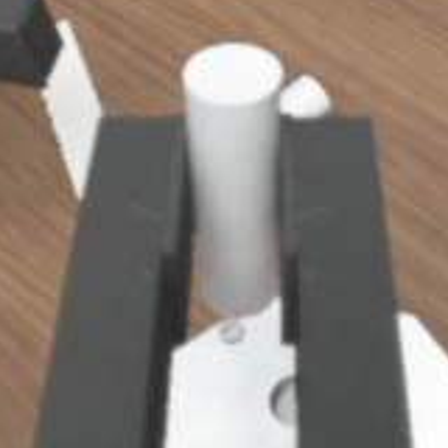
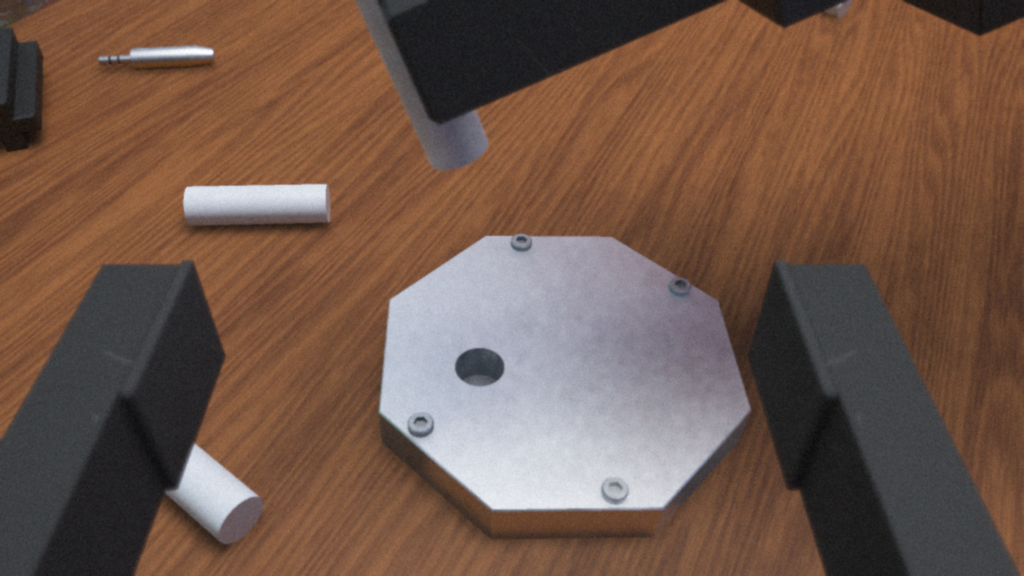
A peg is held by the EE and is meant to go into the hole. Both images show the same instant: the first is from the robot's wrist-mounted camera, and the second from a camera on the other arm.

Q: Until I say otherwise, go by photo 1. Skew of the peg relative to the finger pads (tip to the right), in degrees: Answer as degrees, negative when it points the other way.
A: 0
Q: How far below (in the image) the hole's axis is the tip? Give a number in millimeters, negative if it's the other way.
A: -5.7
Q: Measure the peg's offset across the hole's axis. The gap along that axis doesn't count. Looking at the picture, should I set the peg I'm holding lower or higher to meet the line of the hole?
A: lower
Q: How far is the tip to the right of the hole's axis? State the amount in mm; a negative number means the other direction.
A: -0.1
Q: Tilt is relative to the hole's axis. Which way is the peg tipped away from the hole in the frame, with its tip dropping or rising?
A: dropping
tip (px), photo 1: (239, 288)
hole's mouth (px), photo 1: (295, 401)
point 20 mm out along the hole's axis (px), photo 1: (284, 384)
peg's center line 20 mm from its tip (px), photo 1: (236, 208)
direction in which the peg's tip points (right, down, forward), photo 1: [0.00, 0.75, 0.67]
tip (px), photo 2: (459, 151)
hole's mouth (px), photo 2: (479, 366)
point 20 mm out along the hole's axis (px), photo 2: (481, 317)
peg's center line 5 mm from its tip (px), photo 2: (450, 131)
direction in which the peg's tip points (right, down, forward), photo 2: [0.32, 0.72, 0.61]
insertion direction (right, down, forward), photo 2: [-0.04, 0.71, 0.70]
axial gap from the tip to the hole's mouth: 72.5 mm
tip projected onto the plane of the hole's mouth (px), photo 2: (459, 370)
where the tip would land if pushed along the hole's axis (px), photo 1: (295, 379)
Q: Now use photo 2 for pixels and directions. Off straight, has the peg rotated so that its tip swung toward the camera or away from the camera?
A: Toward the camera
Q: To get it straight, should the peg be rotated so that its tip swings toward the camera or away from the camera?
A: Away from the camera
